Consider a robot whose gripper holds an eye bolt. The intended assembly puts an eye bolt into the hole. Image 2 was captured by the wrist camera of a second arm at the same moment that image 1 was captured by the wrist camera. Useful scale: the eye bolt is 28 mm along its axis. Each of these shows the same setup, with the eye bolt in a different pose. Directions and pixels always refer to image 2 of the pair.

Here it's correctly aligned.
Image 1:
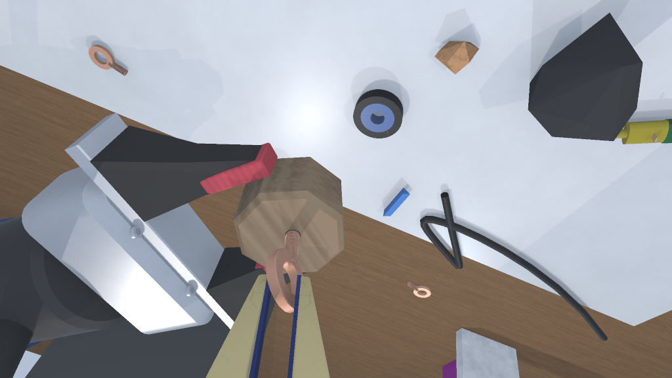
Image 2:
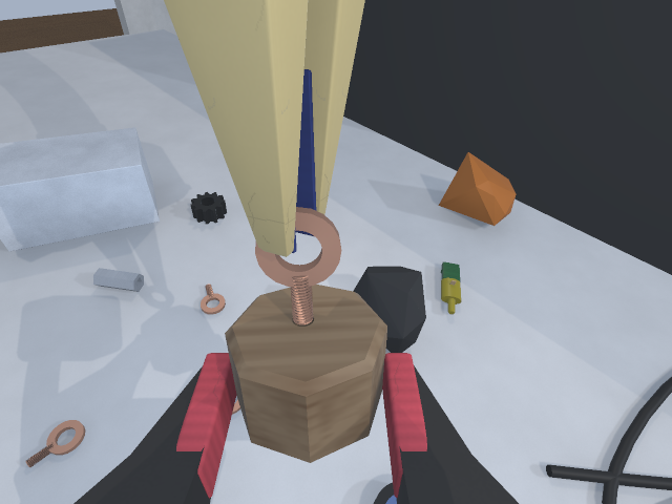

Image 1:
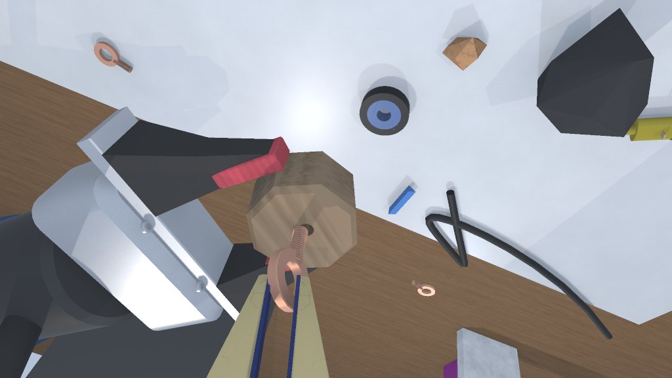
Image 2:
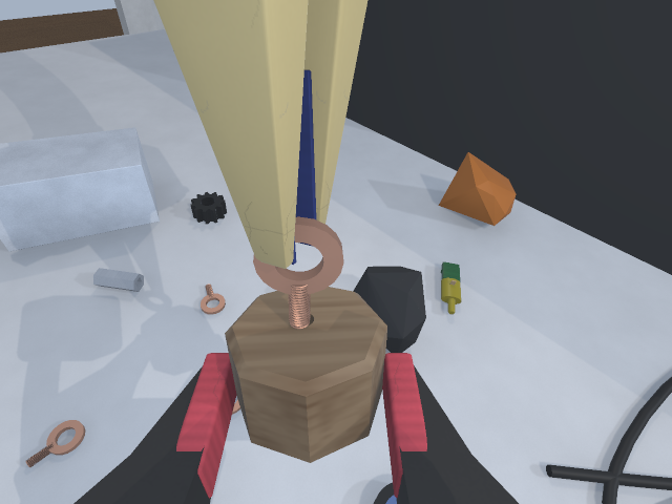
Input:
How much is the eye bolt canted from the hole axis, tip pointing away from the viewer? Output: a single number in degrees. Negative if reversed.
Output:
9
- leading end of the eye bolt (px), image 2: (299, 321)

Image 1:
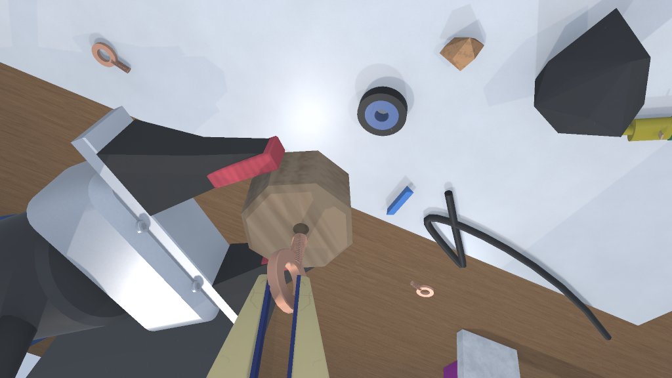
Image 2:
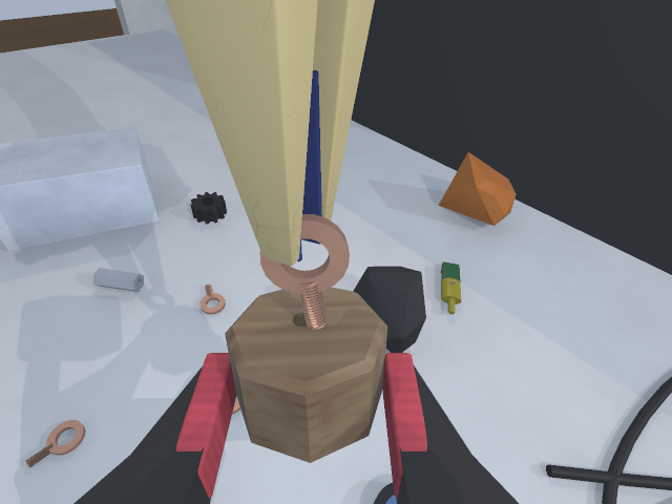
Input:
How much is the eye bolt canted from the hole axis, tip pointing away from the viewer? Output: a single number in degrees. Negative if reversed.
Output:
4
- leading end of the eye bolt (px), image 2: (316, 322)
